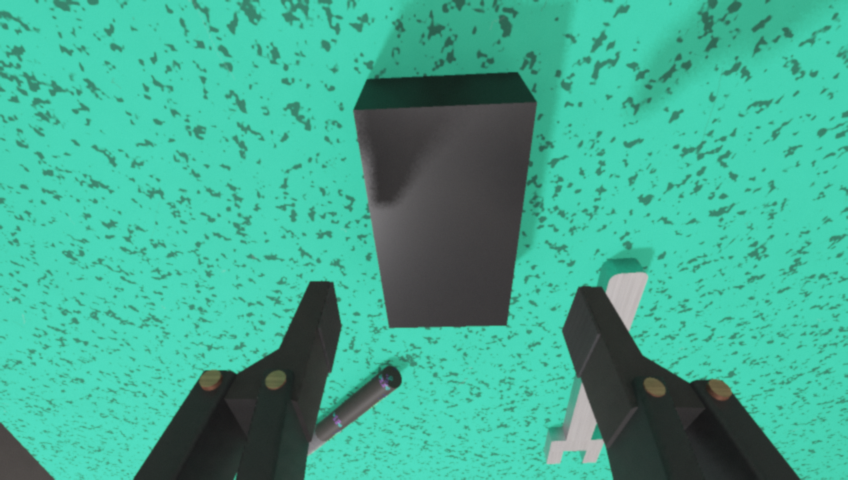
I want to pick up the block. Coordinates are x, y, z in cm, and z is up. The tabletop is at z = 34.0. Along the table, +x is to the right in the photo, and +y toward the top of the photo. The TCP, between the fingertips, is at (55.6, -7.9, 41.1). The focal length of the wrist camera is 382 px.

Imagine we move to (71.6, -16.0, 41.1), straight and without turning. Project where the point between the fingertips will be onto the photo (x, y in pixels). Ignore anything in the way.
(800, 430)

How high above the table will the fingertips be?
7.1 cm

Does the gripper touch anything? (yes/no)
no

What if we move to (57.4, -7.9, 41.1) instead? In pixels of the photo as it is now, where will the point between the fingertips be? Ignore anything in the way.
(508, 307)

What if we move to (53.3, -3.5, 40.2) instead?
(374, 173)
